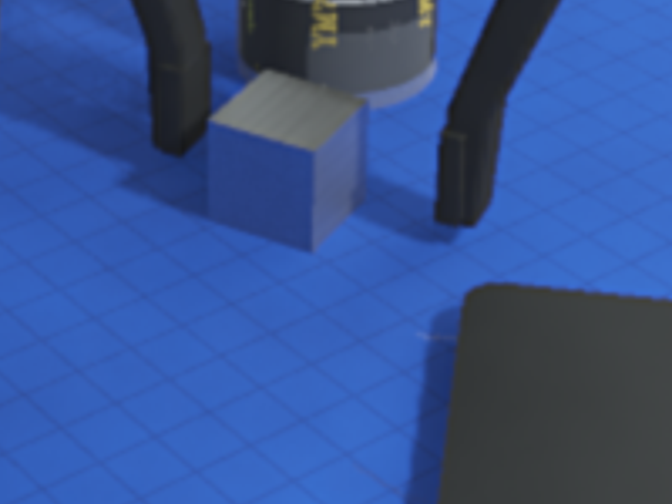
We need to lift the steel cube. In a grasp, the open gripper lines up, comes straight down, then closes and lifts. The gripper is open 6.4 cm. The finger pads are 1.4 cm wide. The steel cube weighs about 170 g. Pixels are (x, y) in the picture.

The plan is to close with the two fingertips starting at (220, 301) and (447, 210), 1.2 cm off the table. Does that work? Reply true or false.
false
